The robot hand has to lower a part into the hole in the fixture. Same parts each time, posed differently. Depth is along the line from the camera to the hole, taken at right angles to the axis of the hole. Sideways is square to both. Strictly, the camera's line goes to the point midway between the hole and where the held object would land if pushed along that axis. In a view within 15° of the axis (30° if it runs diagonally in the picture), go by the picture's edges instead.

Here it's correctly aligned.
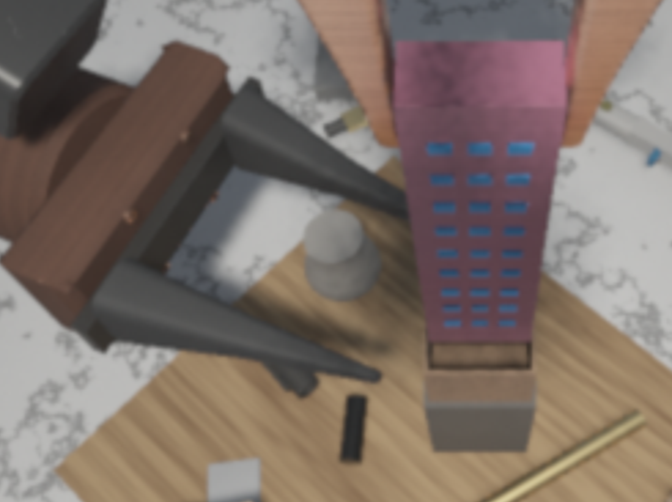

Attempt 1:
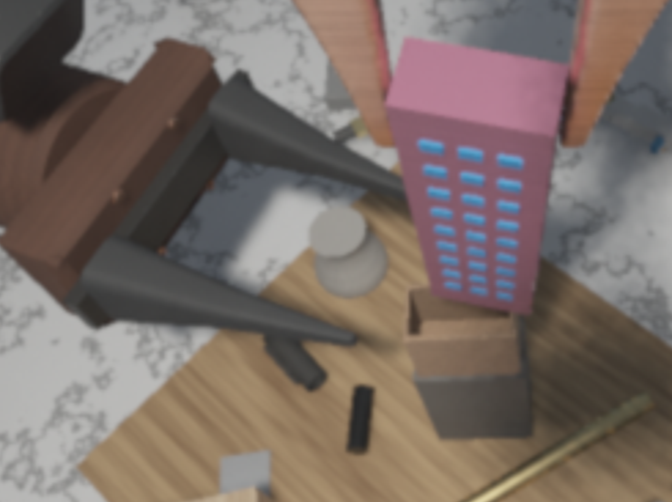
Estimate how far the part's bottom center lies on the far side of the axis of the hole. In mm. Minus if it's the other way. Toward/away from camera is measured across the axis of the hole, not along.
-2
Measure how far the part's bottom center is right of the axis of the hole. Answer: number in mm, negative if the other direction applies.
11
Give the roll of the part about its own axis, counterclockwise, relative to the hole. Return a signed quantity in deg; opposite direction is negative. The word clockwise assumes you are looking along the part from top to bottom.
-13
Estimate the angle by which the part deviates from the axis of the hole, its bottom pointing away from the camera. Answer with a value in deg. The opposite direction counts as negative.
11
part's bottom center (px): [485, 283]
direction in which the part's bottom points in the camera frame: [0.02, 0.35, 0.94]
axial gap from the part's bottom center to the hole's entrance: 19 mm

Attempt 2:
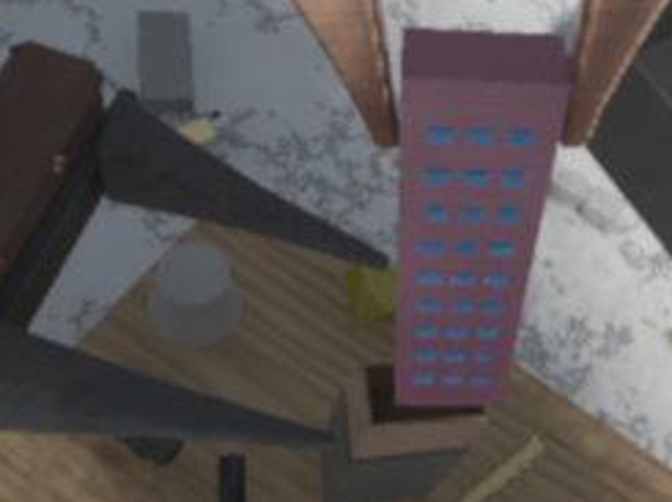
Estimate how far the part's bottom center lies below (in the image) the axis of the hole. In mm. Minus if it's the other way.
-1
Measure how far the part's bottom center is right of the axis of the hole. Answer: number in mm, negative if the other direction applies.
6
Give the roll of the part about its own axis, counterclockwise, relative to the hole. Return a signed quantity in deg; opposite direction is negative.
-10
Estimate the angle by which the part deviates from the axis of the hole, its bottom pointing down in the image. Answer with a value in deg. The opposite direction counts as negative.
10
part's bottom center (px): [448, 383]
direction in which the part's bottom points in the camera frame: [-0.08, 0.63, 0.77]
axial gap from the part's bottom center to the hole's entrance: 5 mm

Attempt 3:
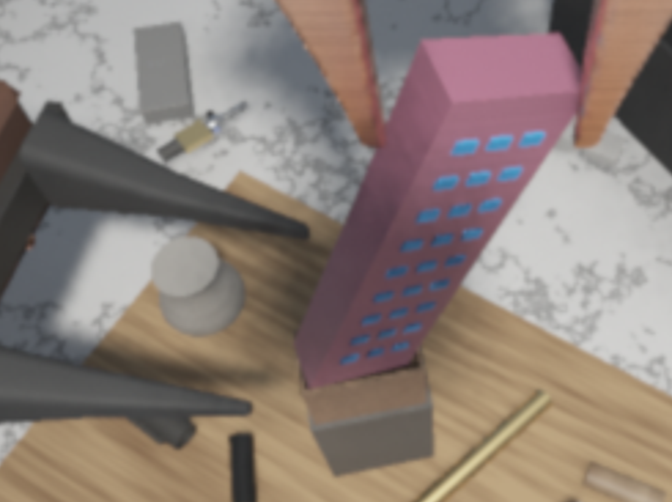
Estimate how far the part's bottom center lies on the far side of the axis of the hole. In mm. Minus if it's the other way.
-3
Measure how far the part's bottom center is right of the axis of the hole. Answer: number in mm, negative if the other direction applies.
-2
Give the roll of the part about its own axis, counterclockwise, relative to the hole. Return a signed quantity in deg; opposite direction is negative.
11
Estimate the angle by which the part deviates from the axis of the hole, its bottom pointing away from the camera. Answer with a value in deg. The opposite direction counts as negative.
-2
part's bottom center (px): [351, 354]
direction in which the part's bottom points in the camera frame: [-0.35, 0.55, 0.76]
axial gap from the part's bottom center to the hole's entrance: 6 mm

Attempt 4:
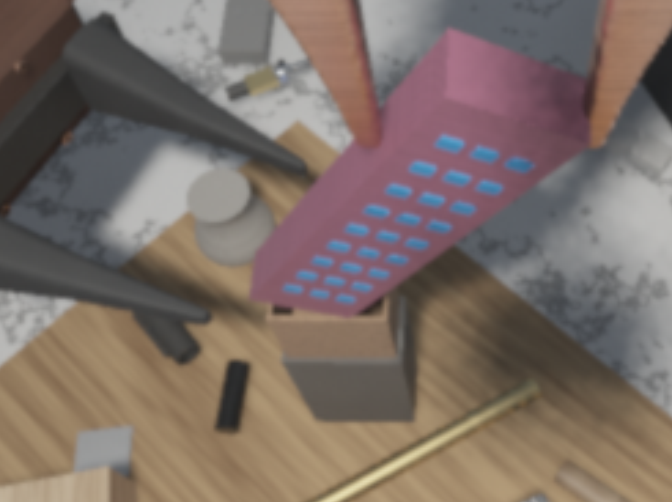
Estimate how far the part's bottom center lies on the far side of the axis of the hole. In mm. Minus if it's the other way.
-1
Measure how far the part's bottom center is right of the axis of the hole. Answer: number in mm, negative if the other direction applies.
-7
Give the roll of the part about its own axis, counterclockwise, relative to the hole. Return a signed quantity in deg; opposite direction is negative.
1
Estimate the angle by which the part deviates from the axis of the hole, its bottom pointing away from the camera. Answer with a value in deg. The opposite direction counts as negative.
17
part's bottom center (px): [303, 286]
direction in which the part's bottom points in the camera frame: [-0.49, 0.35, 0.80]
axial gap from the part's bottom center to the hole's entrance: 10 mm

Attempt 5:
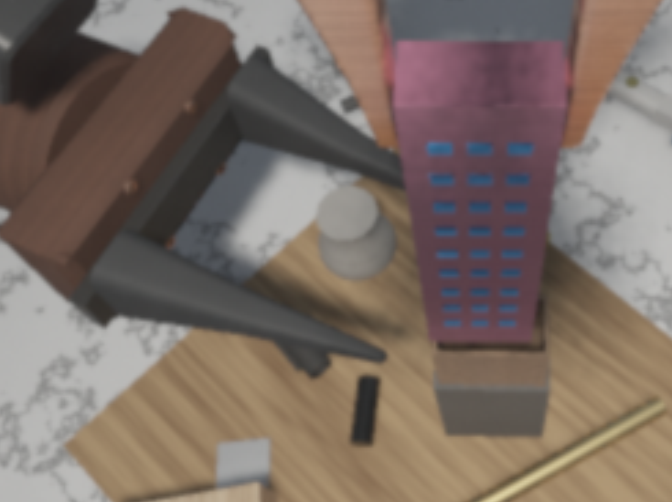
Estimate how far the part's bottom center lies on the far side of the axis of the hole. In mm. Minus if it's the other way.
-1
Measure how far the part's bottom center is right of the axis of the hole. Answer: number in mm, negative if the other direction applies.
-3
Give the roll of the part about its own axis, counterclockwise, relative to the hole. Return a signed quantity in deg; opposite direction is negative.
2
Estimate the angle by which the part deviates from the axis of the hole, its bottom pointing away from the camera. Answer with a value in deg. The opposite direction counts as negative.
-1
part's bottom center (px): [479, 319]
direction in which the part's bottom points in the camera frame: [0.00, 0.46, 0.89]
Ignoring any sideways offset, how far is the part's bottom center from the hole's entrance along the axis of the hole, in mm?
Unclear from this far: about 0 to 26 mm. A closer look would help.

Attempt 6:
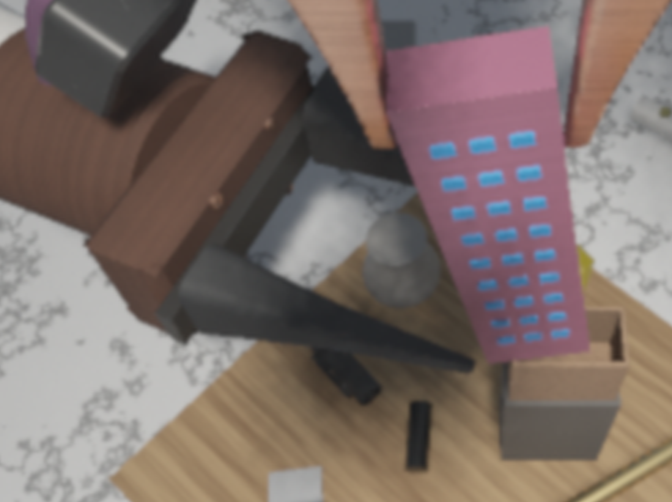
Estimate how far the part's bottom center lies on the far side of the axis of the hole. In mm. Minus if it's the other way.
-8
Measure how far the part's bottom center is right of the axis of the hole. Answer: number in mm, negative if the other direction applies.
-10
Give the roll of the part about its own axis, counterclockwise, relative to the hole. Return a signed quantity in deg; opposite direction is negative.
3
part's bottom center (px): [536, 335]
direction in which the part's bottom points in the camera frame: [0.16, 0.50, 0.85]
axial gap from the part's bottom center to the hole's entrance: 14 mm
